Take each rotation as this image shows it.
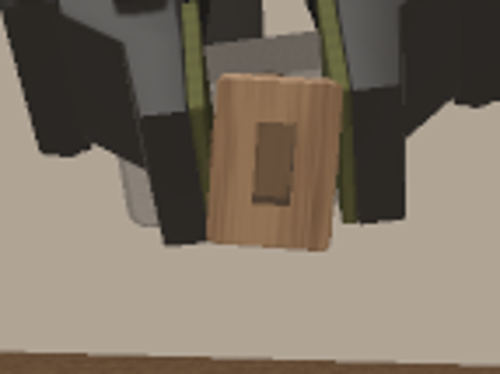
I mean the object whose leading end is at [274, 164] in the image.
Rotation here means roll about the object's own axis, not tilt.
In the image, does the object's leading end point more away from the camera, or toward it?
Toward

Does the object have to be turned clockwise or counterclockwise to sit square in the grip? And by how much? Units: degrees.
Counterclockwise, 11°

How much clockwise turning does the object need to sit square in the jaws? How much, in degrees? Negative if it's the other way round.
-11
